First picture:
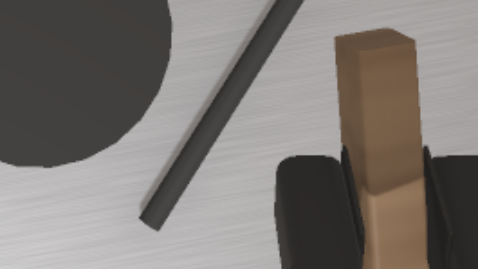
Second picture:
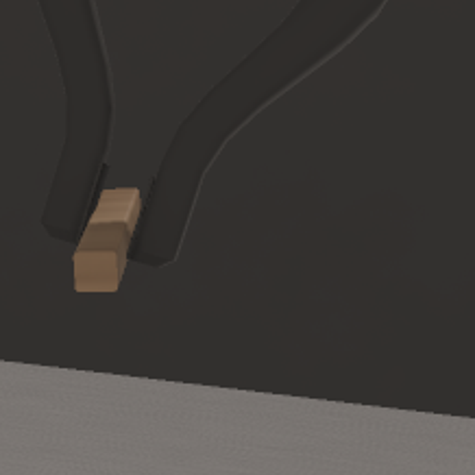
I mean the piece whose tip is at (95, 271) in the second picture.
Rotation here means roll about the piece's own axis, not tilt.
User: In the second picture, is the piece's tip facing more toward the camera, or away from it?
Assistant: Toward
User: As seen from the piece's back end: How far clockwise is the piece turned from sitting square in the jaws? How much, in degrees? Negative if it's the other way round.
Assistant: +17
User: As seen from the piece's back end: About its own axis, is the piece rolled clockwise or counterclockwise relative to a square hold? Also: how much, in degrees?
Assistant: Clockwise, 17°
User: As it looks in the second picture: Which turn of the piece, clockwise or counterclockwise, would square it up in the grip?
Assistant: Clockwise
